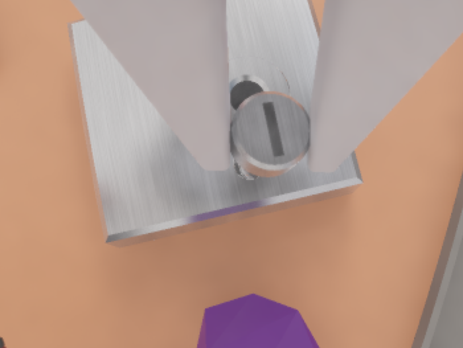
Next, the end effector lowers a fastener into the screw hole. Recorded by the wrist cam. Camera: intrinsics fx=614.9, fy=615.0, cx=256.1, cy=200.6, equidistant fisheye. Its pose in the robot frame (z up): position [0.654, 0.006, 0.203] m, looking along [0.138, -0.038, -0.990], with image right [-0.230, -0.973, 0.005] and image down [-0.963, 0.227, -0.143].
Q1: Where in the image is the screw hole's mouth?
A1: (247, 95)
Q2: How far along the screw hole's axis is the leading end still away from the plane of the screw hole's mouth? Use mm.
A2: 1.3 mm
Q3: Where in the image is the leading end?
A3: (249, 163)
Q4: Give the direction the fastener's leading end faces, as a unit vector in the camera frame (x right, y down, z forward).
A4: [-0.15, 0.15, 0.98]
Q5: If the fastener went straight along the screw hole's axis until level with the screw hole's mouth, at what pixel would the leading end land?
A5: (249, 164)
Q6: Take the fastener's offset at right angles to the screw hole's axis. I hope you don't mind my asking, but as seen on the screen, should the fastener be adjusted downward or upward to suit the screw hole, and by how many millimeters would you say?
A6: Upward, 20.9 mm
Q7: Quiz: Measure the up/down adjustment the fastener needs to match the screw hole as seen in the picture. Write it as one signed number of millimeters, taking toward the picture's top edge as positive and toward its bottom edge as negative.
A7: +20.9 mm
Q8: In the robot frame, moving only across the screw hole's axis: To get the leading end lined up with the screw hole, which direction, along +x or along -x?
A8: +x
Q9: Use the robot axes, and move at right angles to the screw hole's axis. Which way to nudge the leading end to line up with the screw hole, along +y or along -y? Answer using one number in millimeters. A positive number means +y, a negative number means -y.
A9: -4.1
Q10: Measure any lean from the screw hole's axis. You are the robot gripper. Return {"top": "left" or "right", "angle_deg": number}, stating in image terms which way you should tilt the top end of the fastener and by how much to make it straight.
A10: {"top": "left", "angle_deg": 8.5}
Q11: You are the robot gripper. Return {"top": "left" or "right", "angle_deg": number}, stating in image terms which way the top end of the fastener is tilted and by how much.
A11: {"top": "right", "angle_deg": 8.5}
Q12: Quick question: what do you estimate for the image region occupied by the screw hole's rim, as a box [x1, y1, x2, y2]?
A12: [229, 79, 265, 113]
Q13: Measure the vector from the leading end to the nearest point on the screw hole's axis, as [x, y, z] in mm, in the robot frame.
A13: [20.5, -4.1, 0.0]
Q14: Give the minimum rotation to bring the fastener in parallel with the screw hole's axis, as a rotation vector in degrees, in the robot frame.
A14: [-8, 2, 0]
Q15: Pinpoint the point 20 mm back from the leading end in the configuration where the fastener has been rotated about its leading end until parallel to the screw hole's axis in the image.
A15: (249, 147)
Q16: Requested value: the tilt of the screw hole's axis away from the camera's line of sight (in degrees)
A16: 18.0
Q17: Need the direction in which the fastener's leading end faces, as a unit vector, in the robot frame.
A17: [0.03, 0.14, -0.99]
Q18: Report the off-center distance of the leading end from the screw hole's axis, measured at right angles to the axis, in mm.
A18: 20.9
